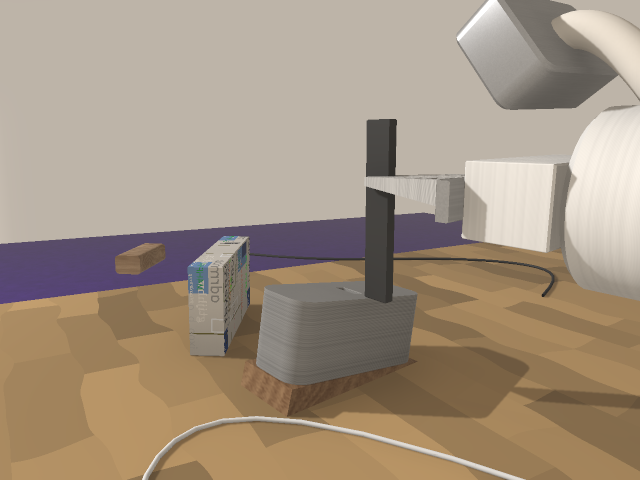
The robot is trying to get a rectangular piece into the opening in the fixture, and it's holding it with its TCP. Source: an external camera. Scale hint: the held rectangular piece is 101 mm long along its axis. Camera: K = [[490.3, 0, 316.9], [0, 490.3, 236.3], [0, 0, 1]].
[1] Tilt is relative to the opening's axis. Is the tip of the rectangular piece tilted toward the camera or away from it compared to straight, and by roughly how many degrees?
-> Away from the camera, 7°

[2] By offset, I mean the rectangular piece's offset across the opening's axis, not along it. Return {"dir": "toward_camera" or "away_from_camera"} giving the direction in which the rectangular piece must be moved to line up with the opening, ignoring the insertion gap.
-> {"dir": "away_from_camera"}

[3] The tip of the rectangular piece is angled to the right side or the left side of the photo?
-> It is angled to the right side.

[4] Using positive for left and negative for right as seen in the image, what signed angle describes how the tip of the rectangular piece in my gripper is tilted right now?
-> -7°

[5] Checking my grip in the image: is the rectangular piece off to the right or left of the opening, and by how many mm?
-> Right, 17.8 mm
